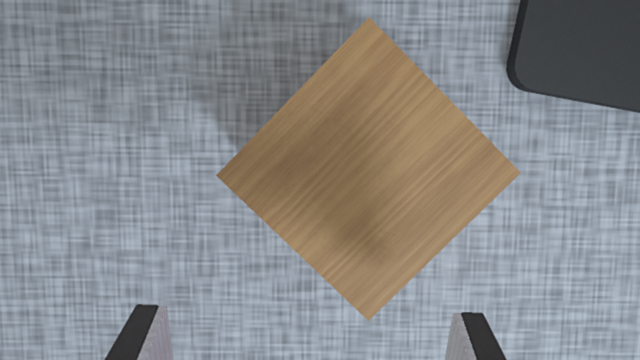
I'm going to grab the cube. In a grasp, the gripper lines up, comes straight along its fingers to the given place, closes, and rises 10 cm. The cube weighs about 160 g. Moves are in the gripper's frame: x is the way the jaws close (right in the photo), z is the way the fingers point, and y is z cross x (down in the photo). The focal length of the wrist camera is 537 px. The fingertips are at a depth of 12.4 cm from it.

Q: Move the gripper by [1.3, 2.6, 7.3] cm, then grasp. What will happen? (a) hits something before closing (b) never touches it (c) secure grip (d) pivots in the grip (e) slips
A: e

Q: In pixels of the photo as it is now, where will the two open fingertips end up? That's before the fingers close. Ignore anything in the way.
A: [260, 256] and [429, 260]
